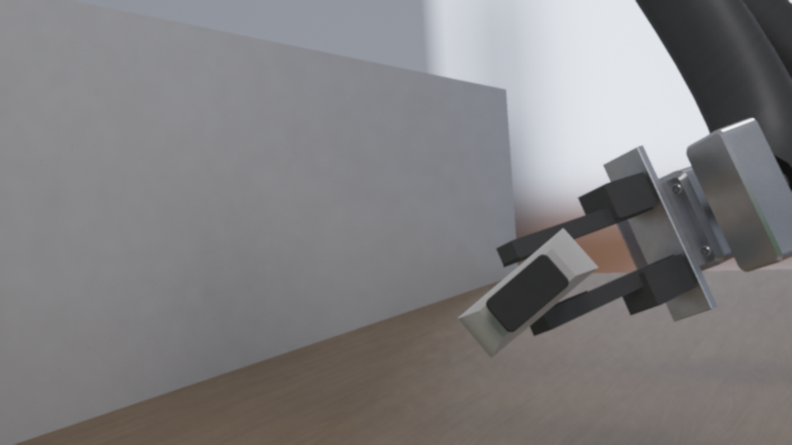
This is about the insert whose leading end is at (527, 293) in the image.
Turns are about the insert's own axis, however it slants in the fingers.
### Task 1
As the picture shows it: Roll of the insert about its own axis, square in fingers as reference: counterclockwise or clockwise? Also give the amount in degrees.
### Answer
Counterclockwise, 17.7°
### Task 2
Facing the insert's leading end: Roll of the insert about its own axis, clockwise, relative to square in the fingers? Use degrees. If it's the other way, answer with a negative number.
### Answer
-17.7
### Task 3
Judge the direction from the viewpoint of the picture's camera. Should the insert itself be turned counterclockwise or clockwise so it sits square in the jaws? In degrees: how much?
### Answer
Clockwise, 17.7°
